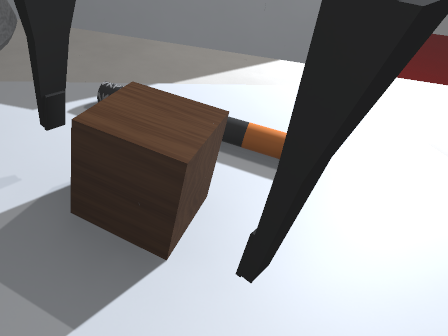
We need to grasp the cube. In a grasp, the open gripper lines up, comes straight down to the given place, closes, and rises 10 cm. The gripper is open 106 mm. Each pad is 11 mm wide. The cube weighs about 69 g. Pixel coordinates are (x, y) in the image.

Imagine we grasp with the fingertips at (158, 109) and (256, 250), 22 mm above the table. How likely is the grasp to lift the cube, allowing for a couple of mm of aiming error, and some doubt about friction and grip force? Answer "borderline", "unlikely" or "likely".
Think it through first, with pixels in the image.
Way in: clear.
The fingers overlap it by 26 mm from their tips.
They meet a corner or a slope.
That's too steep for friction to hold.
Answer: unlikely
